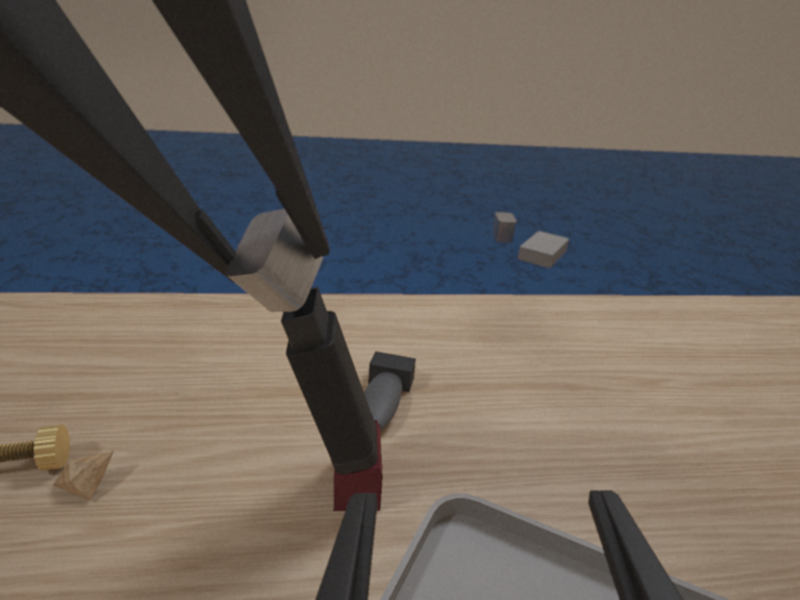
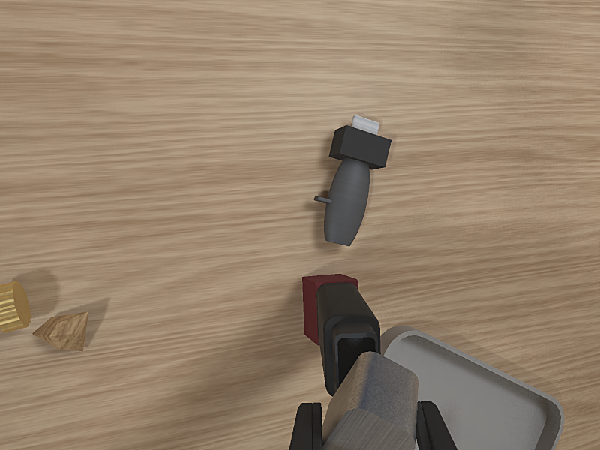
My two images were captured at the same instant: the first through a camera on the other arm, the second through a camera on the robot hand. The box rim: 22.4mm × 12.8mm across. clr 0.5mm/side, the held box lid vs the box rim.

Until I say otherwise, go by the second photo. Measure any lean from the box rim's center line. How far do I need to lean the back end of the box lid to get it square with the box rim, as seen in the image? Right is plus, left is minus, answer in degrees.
21°
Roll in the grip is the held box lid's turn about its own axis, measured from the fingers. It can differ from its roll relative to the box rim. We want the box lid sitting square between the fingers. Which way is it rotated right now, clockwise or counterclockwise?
Right now it's rotated clockwise, by 27°.
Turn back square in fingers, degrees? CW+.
-27°
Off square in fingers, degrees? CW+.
+27°
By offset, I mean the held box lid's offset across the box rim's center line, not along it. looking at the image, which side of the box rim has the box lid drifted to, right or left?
right
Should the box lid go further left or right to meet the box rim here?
left
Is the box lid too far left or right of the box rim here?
right
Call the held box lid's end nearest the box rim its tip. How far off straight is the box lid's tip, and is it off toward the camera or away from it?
14°, toward the camera
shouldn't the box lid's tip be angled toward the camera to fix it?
no
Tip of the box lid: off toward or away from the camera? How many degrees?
Toward, 14°
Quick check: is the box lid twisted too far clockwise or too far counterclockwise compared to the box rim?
clockwise
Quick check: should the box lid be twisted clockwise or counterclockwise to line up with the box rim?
counterclockwise
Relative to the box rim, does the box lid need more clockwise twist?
No.
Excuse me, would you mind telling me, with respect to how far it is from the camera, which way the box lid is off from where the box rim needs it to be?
Too far from the camera
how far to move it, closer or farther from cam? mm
closer, 3.7 mm
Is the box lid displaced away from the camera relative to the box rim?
Yes
